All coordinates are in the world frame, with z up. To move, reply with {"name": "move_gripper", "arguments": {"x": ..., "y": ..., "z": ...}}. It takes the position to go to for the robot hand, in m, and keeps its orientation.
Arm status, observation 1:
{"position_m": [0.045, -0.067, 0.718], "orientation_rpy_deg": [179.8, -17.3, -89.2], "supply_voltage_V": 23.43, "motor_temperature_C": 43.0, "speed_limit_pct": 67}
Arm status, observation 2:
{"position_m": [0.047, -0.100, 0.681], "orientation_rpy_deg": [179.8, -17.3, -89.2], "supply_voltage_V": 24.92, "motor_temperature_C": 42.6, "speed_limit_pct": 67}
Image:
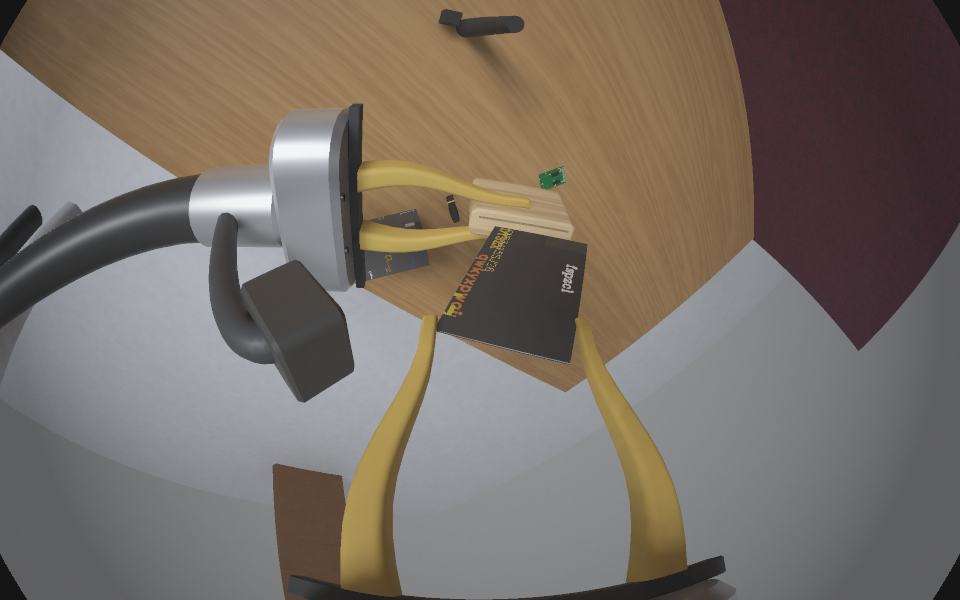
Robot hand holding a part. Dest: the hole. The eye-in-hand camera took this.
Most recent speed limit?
67%
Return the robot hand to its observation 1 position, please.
{"name": "move_gripper", "arguments": {"x": 0.045, "y": -0.067, "z": 0.718}}
